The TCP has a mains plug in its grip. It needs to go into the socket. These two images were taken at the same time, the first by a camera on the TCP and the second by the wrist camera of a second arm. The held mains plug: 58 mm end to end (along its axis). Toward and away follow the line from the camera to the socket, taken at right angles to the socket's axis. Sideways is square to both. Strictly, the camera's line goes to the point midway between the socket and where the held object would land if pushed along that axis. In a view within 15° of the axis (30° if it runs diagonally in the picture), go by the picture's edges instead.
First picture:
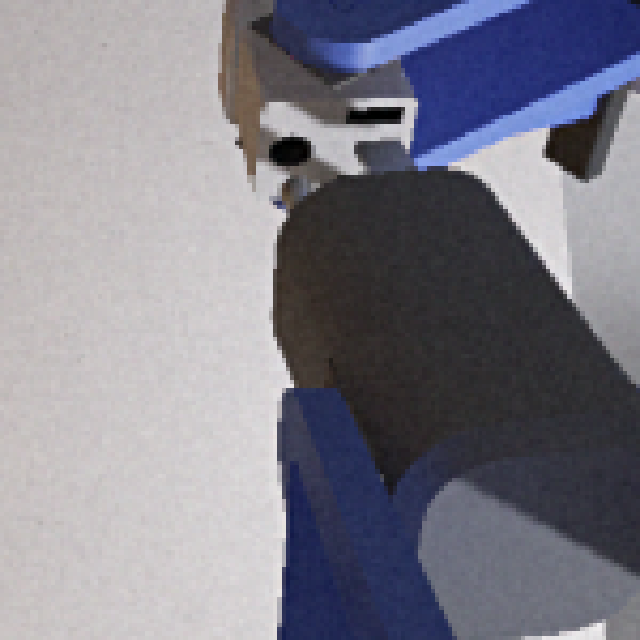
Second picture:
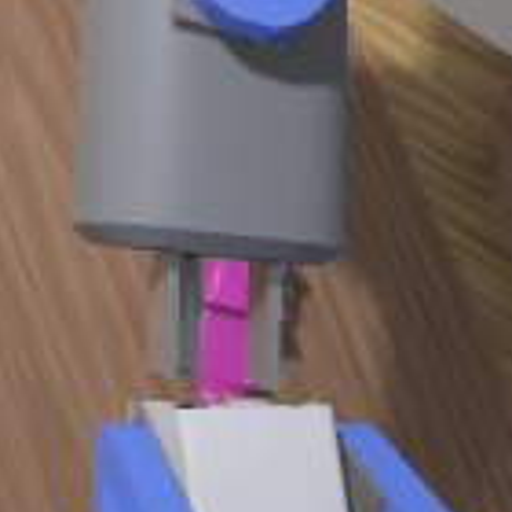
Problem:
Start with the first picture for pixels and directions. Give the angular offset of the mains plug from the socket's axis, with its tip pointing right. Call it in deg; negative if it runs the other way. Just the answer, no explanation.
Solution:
-8

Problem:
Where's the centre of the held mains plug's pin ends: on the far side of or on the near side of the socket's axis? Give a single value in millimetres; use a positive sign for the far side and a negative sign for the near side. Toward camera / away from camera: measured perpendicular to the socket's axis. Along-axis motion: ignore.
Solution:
3.0

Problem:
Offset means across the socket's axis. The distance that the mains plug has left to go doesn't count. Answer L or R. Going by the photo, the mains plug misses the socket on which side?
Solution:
L

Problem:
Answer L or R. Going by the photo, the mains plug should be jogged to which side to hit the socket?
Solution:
R

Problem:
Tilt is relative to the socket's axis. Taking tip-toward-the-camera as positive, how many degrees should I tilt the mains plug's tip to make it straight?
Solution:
5 degrees

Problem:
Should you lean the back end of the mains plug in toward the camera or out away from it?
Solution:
away
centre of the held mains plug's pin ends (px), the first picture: [335, 183]
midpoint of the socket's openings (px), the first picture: [333, 150]
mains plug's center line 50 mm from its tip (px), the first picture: [498, 482]
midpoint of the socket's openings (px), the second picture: [223, 404]
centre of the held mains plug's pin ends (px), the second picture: [195, 377]
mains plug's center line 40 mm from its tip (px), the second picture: [206, 71]
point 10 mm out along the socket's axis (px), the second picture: [213, 322]
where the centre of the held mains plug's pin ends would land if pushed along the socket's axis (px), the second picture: [198, 404]
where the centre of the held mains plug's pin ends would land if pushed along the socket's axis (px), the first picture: [330, 166]

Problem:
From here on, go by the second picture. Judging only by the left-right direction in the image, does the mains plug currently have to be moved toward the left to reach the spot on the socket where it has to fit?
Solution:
No

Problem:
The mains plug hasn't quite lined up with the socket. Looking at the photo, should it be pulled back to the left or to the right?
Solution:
It should be pulled back to the right.

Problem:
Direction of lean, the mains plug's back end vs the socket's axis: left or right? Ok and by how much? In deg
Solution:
right, 9°

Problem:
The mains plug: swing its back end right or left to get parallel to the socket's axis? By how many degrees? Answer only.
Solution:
left, 9°
